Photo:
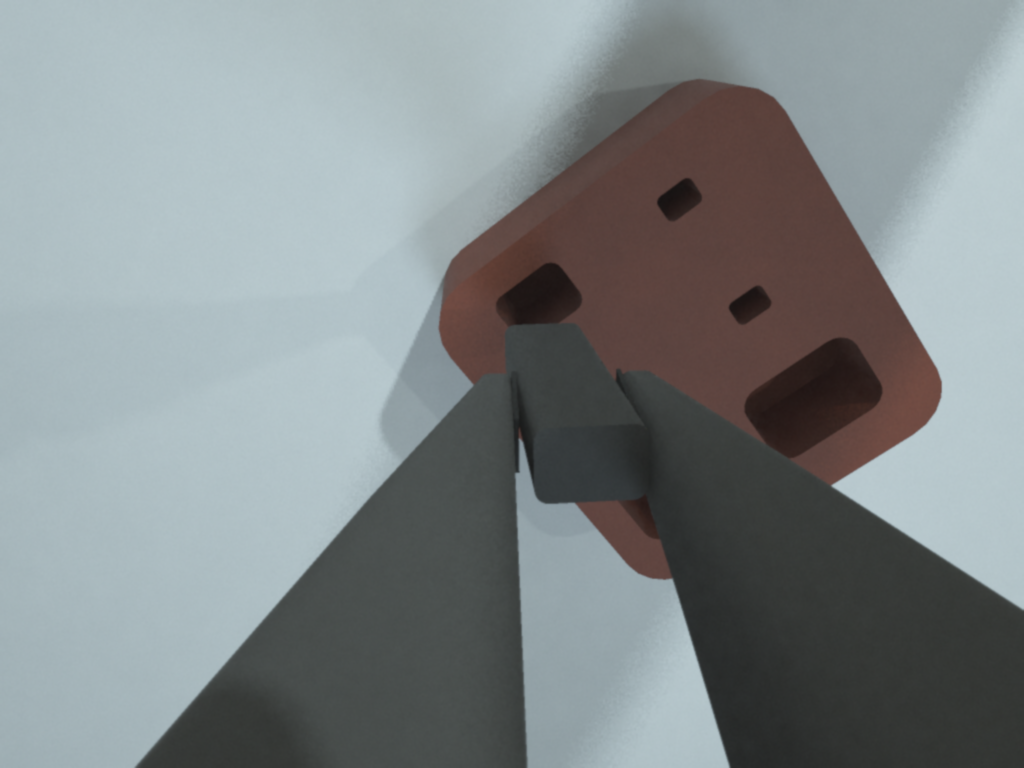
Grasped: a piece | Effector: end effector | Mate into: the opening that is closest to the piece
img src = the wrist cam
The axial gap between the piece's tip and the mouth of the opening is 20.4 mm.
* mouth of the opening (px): [538, 303]
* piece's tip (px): [543, 350]
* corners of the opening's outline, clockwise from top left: [489, 304], [553, 256], [587, 302], [524, 347]
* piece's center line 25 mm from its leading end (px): [559, 387]
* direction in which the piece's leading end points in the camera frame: [-0.07, -0.30, 0.95]
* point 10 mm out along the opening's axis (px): [542, 317]
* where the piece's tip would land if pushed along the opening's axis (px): [536, 318]
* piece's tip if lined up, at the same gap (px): [546, 333]

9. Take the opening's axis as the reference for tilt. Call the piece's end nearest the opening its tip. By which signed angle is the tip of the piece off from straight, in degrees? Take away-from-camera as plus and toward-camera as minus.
+5°

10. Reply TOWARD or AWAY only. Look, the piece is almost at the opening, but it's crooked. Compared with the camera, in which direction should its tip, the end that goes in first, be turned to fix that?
TOWARD

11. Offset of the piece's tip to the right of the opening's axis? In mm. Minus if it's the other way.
-1.3

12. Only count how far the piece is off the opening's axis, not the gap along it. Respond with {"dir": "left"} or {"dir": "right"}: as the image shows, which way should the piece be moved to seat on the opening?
{"dir": "right"}

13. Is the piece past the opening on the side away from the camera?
Yes

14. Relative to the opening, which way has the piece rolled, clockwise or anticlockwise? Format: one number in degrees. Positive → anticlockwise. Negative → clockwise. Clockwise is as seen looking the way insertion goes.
-36

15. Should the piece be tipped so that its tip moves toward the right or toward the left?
Its tip should move toward the right.

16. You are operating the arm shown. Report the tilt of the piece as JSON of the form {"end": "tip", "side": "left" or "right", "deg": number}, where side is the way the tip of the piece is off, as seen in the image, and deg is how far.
{"end": "tip", "side": "left", "deg": 3}
